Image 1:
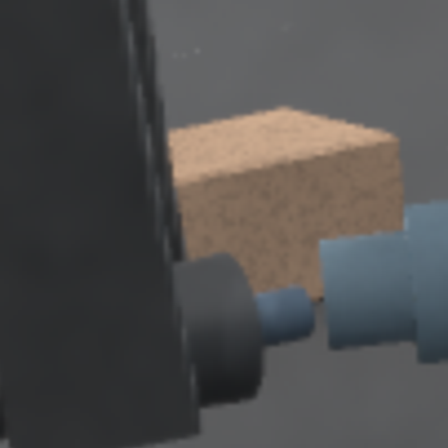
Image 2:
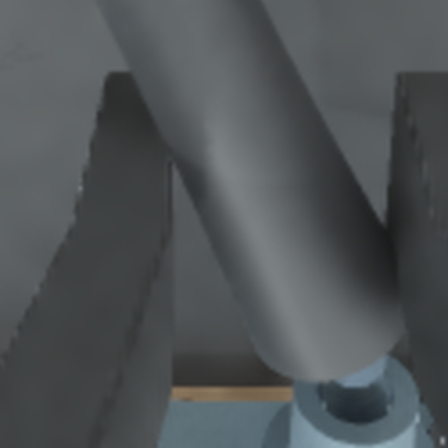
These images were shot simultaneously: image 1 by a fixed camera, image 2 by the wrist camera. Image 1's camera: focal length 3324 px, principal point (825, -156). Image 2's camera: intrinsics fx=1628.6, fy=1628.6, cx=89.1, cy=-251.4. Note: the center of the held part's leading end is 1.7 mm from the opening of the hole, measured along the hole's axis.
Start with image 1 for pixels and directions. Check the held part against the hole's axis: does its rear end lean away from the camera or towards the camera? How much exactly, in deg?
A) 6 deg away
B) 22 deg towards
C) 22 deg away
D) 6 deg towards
B

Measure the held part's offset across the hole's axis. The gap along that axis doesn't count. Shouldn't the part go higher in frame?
Yes

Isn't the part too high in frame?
No

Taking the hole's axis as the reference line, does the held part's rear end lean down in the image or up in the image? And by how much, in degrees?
5 deg down

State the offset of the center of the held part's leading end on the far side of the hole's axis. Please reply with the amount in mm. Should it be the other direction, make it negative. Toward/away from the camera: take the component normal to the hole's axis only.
1

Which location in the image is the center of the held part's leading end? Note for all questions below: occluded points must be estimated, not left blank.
(304, 311)

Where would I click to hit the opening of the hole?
(324, 295)

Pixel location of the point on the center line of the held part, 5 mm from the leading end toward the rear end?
(247, 323)

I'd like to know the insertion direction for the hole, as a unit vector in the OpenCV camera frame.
[0.98, -0.10, 0.16]

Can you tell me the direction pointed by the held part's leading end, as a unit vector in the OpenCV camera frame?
[0.85, -0.12, 0.51]

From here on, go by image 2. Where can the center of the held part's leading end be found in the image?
(358, 362)

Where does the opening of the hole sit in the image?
(355, 392)

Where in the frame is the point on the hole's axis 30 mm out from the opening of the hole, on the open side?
(384, 68)

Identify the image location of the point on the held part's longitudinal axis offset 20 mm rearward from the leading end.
(263, 171)

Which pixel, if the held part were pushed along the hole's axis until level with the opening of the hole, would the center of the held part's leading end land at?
(357, 379)

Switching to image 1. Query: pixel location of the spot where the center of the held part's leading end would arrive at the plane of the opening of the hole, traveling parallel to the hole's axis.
(325, 309)

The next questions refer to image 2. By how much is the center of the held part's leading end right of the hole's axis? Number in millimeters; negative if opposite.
0
